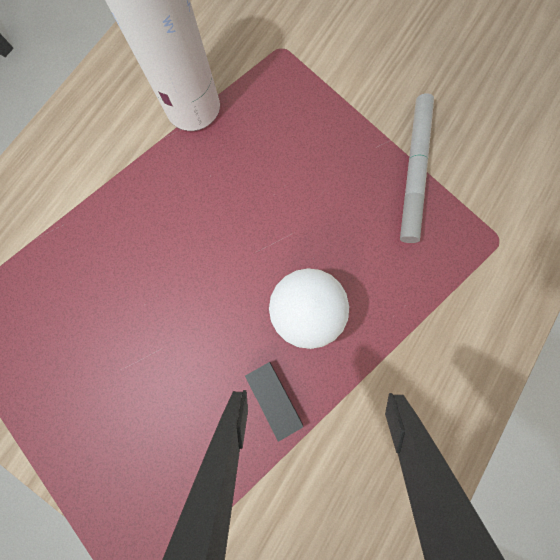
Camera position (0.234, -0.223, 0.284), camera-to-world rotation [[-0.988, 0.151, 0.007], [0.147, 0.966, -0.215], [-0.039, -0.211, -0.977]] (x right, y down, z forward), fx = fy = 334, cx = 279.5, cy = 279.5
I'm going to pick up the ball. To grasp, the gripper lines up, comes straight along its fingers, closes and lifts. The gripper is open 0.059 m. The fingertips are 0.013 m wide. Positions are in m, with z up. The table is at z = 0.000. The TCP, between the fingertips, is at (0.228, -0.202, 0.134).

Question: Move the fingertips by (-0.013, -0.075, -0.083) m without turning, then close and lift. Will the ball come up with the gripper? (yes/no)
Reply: no

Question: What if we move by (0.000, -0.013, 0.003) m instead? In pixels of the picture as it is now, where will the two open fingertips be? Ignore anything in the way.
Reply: (243, 370) and (381, 372)

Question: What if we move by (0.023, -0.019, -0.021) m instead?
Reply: (203, 360) and (321, 362)
